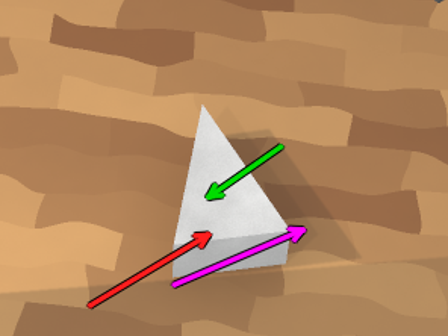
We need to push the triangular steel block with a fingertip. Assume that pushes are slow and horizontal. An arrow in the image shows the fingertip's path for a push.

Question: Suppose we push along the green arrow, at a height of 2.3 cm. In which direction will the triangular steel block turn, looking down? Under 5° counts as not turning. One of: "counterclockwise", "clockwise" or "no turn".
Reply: counterclockwise
